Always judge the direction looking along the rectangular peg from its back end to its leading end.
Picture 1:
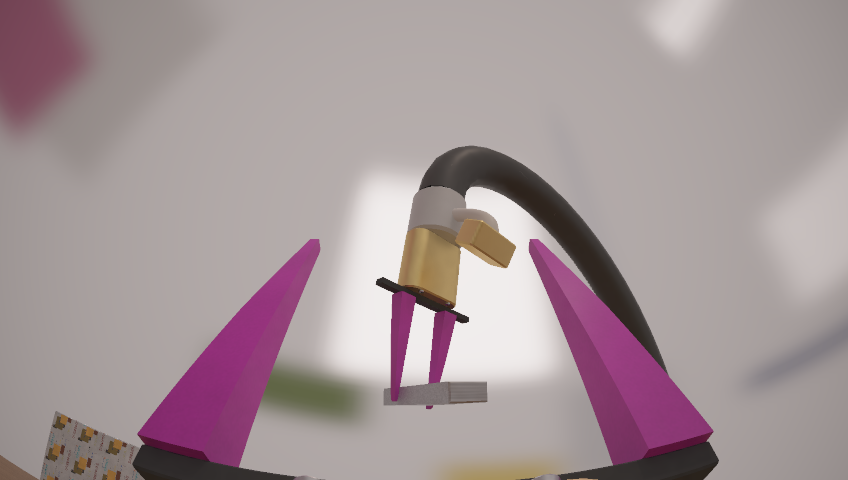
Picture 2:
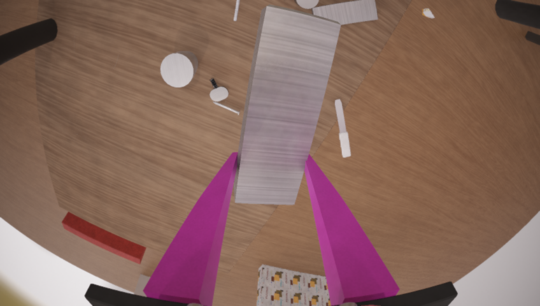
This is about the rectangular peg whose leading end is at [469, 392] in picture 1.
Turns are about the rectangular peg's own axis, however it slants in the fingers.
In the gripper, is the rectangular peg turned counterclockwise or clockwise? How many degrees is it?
Clockwise, 10 deg
